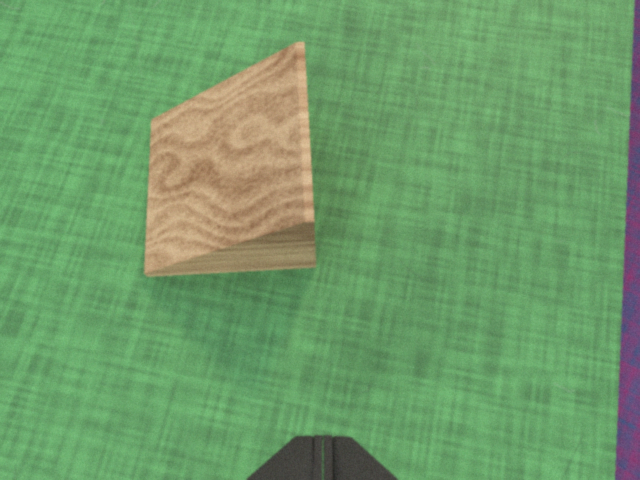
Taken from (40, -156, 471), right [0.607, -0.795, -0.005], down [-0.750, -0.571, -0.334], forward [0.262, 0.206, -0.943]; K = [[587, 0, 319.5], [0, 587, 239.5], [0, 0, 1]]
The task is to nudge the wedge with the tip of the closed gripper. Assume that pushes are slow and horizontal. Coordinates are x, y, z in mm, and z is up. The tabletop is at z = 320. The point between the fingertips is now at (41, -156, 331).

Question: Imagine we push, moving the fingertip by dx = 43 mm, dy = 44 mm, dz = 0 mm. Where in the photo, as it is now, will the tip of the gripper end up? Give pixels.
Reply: (287, 196)

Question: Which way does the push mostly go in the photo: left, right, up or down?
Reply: up

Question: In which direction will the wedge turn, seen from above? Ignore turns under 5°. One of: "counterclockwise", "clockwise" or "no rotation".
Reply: counterclockwise

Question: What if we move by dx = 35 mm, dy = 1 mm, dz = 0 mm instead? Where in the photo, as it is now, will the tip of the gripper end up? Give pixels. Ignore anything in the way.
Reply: (408, 319)
